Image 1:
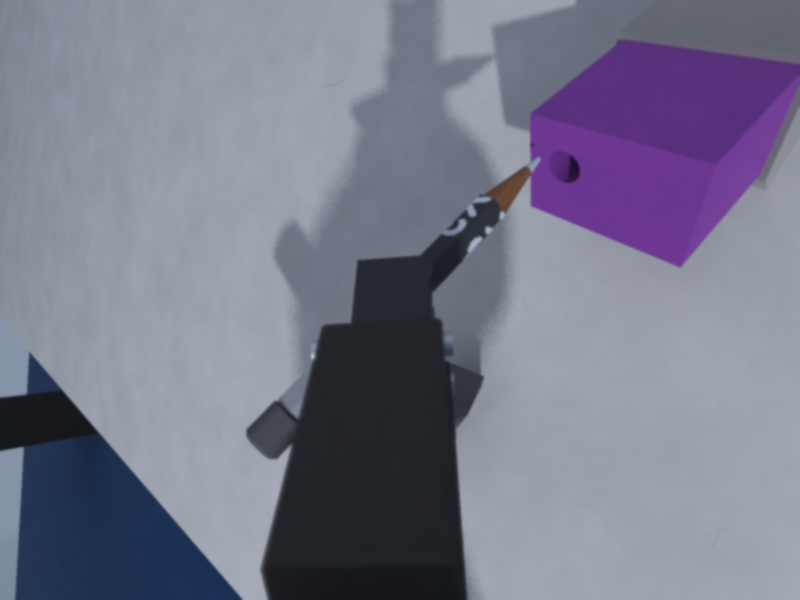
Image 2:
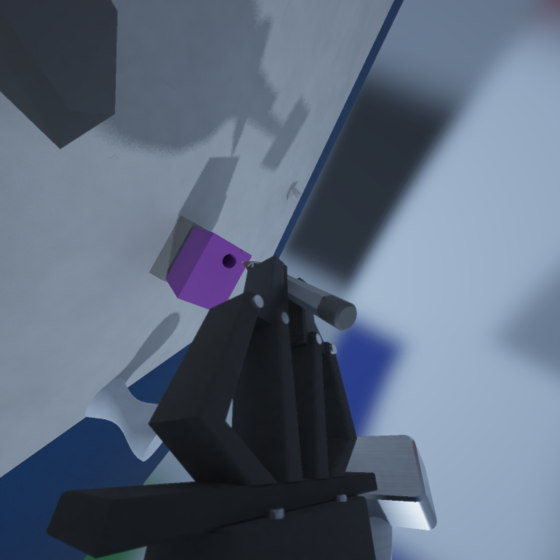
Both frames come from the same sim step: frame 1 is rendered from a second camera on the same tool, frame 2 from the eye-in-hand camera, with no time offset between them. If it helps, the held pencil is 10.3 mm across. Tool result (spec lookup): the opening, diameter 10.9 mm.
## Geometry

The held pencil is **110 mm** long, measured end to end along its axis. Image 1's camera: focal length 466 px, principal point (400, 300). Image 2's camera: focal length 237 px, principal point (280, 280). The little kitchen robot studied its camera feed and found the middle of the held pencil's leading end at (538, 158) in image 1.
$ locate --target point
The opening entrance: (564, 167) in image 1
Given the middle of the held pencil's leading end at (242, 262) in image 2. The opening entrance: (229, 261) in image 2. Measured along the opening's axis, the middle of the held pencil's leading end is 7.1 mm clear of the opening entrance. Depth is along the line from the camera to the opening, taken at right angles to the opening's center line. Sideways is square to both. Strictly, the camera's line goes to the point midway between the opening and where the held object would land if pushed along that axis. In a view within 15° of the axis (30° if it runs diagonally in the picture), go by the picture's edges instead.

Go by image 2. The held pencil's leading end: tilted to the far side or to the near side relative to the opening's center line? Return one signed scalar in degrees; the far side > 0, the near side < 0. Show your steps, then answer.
Leading end at (242, 262)
50 mm back along its center line: (271, 277)
If it were straight, that would be at (279, 280)
The difference has a component of 7.9 px to the near side
At about 1.42 px/mm, that's 7.9 / 1.42 = 5.6 mm
Its back end leans asin(5.6 / 50) = 6° that way, so its leading end points to the far side
=> 6
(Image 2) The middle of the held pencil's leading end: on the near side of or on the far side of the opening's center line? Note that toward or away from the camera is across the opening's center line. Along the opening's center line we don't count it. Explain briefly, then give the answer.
Image 2: leading end at (242, 262), opening at (229, 261)
Image 1: leading end at (538, 158), opening at (564, 167)
Let g be the gap along the axis, d the offset away from image 2's camera, and s the offset downward in image 2
s ≈ -3.9 mm
In image 2 it looks 8.5 mm out along the axis: 0.42 g + 0.91 d + 0.02 s = 8.5
In image 1 it looks 3.4 mm out along the axis: 0.73 g - 0.55 d - 0.41 s = 3.4
Solving: g = 7.1 mm, d = 6.1 mm
=> far side
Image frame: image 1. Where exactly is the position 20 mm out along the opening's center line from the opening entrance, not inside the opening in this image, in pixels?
(522, 204)
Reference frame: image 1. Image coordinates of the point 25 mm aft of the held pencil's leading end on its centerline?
(485, 213)
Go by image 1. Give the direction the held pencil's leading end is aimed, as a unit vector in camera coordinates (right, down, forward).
[0.68, -0.69, 0.25]
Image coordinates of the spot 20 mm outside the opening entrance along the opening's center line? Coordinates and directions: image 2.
(240, 267)
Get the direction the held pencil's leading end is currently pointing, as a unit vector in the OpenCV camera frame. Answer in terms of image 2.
[-0.46, -0.24, 0.85]
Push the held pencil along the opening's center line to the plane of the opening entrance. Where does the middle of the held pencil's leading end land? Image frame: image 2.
(238, 260)
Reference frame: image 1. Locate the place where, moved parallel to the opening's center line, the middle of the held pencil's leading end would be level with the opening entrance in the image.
(553, 146)
